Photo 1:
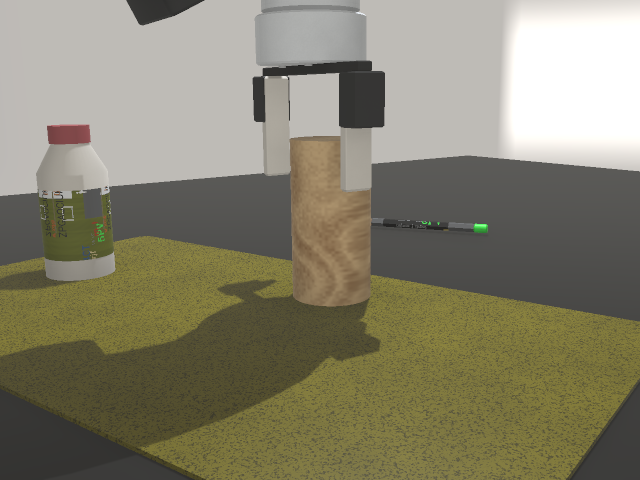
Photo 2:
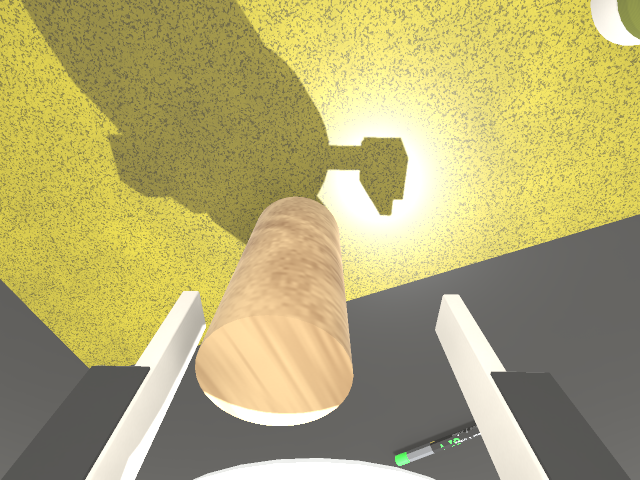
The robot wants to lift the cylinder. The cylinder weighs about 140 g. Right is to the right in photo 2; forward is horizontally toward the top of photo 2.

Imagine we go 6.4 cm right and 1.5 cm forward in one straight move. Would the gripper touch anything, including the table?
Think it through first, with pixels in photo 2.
Path of the gripper's tip: (320, 309) to (484, 279)
Height above the table: 7.6 cm to 7.6 cm
After 0.7 cm, a finger hits the cylinder at (210, 347).
Answer: Yes.
